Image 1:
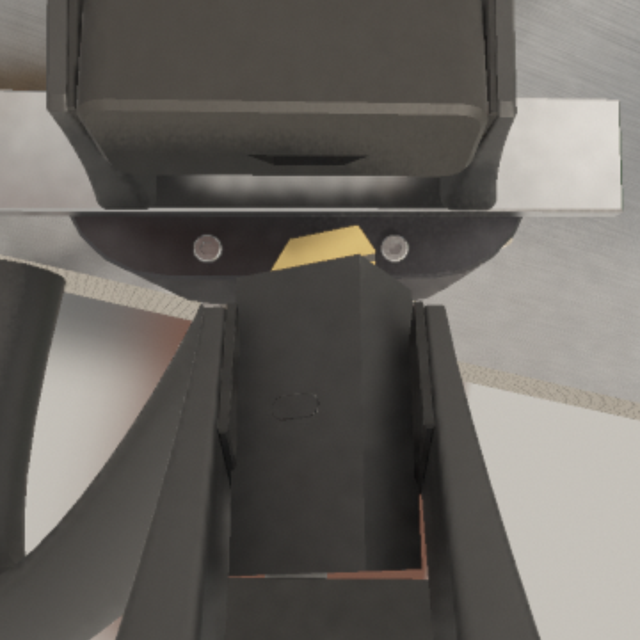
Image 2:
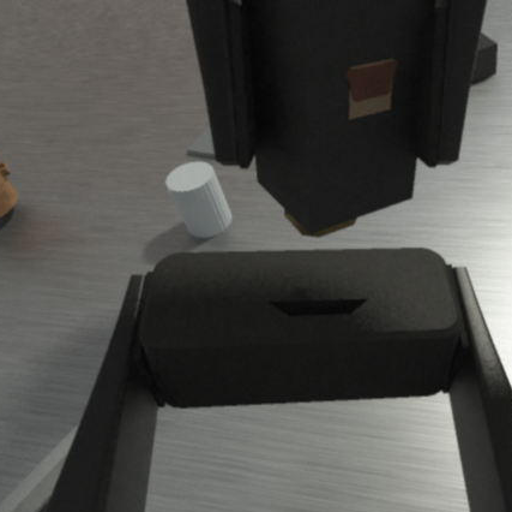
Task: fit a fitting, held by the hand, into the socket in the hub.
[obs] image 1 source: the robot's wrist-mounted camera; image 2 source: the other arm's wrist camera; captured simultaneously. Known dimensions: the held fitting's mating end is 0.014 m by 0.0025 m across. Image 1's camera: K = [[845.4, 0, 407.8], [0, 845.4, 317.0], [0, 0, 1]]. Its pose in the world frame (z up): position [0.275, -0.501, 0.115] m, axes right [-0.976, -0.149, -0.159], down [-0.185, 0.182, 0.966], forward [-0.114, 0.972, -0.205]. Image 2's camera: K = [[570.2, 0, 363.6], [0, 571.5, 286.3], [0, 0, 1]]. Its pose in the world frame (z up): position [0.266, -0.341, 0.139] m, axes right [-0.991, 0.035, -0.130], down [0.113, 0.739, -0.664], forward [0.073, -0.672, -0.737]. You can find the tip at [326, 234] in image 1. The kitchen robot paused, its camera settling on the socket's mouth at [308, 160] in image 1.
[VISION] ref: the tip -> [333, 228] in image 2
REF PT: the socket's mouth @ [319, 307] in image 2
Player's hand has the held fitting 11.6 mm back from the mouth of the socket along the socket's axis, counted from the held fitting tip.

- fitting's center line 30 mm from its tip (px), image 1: [328, 486]
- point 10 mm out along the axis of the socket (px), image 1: [308, 234]
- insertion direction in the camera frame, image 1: [-0.03, -0.97, 0.23]
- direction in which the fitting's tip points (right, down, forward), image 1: [-0.03, -0.96, 0.29]
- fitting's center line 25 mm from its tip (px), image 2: [335, 47]
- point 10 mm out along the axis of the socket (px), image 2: [319, 258]
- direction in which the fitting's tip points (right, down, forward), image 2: [-0.05, 0.75, 0.66]
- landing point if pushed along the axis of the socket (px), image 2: [332, 286]
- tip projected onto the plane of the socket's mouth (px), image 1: [325, 145]
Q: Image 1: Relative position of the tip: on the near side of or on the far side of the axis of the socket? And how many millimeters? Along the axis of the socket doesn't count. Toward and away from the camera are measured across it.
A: near side, 4 mm
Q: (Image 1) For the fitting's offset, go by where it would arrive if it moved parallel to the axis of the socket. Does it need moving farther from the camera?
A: Yes.
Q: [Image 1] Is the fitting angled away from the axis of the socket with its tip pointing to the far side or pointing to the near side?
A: far side
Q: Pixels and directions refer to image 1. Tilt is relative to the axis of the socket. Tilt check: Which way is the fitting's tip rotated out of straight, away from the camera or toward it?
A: The tip is rotated 4° away from the camera.
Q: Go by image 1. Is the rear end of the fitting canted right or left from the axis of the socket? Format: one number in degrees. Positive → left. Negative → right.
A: 0
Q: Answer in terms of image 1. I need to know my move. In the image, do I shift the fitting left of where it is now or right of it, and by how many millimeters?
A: Left of it, 2 mm
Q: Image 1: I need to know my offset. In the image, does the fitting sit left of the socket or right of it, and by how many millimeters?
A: Right of it, 2 mm
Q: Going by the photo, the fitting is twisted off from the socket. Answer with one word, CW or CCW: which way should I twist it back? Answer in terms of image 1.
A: CW
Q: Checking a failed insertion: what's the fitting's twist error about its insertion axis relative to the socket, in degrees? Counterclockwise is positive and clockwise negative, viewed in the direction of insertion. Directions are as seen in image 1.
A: 29°
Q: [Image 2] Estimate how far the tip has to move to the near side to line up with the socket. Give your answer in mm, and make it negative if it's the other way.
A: 5
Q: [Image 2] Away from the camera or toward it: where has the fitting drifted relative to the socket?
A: Away from it
